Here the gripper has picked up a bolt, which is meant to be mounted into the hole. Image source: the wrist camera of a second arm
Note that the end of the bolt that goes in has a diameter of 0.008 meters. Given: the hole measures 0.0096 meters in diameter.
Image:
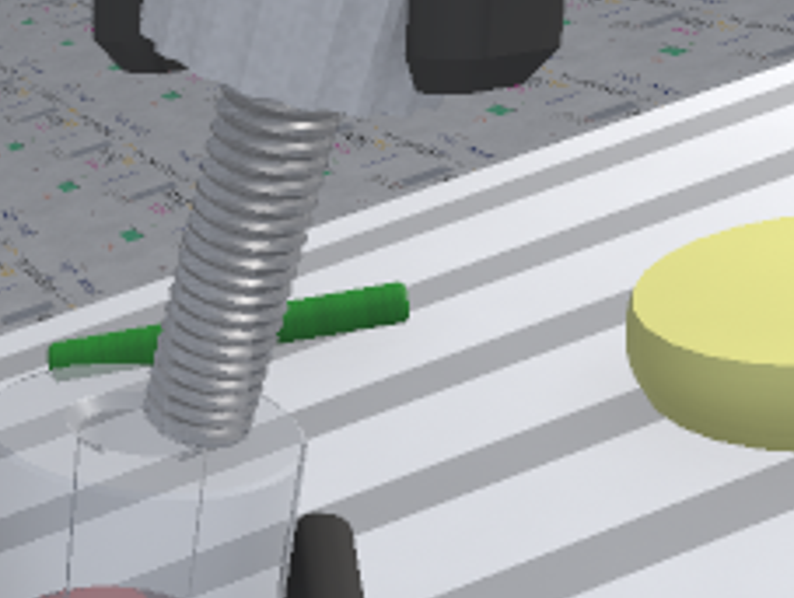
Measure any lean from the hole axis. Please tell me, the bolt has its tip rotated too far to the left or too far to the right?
Too far to the left.
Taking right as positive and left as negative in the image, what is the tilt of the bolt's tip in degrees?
-7°
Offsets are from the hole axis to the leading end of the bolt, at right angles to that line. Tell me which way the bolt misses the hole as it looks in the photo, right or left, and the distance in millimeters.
Right, 3.6 millimeters
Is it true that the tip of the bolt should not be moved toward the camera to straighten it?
No
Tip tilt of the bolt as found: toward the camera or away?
As found, the tip is tilted 7° away from the camera.
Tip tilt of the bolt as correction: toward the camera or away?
As correction, the tip should be tilted 7° toward the camera.
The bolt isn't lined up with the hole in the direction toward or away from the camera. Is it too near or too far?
Too near
